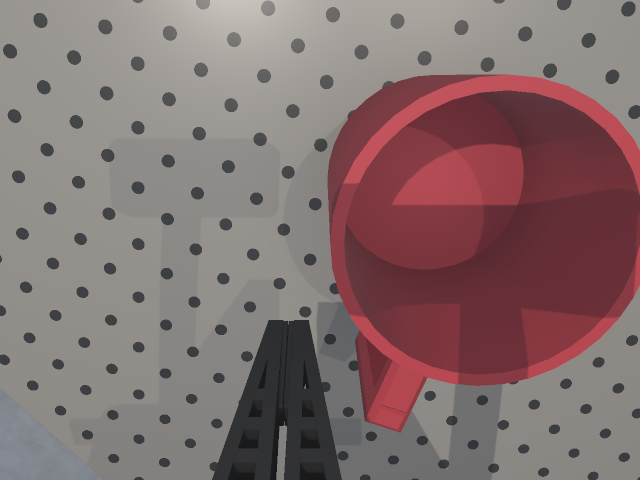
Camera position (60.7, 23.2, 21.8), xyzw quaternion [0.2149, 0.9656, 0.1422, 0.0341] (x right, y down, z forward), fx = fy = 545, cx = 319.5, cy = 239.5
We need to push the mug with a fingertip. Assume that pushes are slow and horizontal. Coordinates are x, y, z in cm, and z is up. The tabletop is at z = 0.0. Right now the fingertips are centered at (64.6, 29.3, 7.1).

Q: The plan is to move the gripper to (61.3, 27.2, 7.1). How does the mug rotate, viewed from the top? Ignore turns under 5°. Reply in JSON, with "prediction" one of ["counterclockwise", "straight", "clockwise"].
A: {"prediction": "clockwise"}
